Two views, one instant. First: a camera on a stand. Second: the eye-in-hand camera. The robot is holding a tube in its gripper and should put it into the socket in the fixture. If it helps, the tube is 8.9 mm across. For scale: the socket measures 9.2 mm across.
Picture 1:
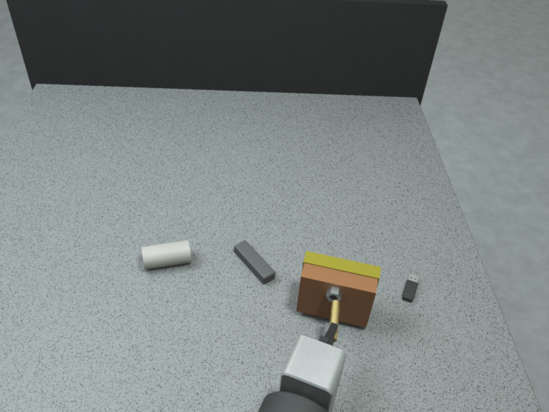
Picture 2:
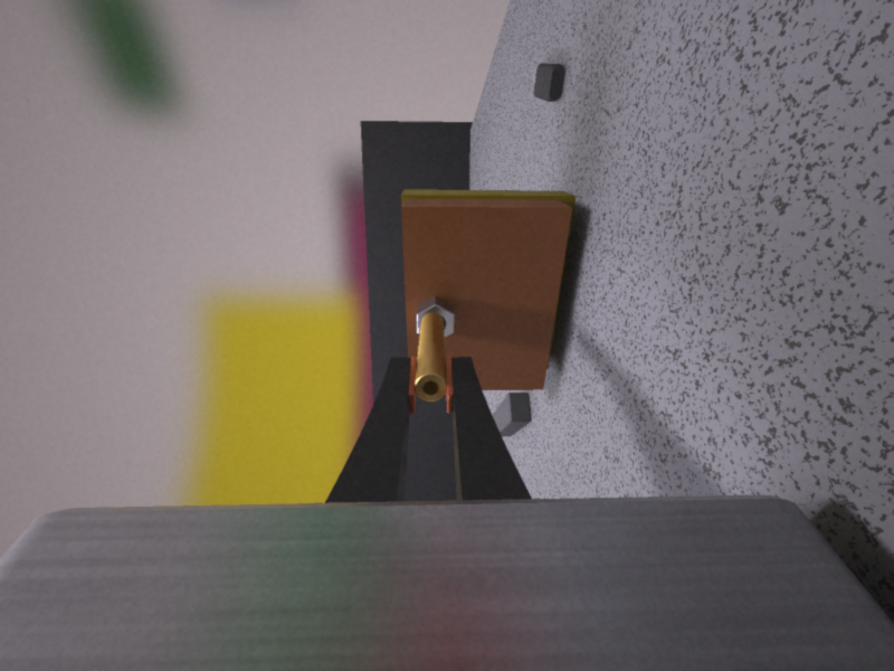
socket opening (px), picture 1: [333, 297]
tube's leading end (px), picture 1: [335, 302]
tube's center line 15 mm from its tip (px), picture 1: [335, 313]
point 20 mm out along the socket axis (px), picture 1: [330, 311]
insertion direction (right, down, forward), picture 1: [0.24, -0.65, 0.72]
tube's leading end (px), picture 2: [432, 323]
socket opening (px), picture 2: [435, 324]
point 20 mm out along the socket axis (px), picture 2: [435, 348]
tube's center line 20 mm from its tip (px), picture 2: [432, 343]
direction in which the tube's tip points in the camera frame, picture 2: [-0.03, -0.39, 0.92]
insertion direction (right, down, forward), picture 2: [-0.03, -0.47, 0.88]
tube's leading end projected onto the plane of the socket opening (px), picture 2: [432, 316]
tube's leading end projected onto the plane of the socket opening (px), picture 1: [336, 298]
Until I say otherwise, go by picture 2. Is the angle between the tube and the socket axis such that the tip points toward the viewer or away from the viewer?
away
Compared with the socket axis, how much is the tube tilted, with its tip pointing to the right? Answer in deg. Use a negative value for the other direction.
0
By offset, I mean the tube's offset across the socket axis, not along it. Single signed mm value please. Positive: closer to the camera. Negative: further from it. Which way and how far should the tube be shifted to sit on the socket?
-3.8
